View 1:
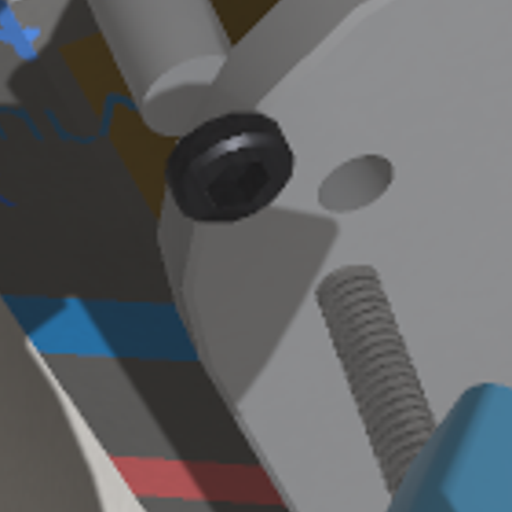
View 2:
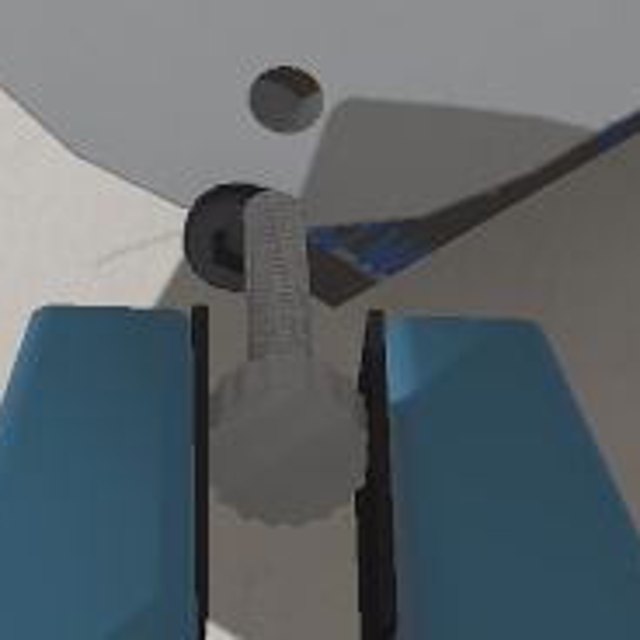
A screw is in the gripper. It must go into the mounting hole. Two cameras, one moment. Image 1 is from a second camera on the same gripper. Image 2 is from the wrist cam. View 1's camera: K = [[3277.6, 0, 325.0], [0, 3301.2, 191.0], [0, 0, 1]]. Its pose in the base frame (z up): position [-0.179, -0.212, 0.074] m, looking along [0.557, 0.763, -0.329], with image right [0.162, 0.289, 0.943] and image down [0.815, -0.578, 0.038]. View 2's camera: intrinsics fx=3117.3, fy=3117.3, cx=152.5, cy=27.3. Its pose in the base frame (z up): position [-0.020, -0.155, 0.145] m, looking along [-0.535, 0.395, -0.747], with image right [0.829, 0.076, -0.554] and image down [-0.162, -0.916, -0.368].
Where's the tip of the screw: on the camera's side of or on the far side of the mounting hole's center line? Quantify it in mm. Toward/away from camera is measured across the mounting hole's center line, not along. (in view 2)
far side, 3.1 mm
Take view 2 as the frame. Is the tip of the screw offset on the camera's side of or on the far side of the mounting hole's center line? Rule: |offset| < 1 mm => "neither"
far side
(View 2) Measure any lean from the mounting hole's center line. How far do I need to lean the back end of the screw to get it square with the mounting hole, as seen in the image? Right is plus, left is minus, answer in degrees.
-6°
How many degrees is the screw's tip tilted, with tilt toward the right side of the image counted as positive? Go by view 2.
-6°
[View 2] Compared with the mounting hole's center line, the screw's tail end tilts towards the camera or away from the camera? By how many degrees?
away, 1°
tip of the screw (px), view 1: (345, 283)
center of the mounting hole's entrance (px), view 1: (355, 184)
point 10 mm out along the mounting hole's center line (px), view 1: (441, 349)
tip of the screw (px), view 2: (273, 214)
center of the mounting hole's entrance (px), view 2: (286, 100)
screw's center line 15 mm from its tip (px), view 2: (282, 393)
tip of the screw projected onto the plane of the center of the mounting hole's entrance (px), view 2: (282, 156)
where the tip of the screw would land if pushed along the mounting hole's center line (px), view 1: (296, 185)
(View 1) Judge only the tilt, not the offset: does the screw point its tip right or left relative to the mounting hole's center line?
right
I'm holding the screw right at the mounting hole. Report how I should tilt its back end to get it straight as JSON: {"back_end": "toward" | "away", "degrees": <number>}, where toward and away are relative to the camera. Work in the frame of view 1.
{"back_end": "toward", "degrees": 4}
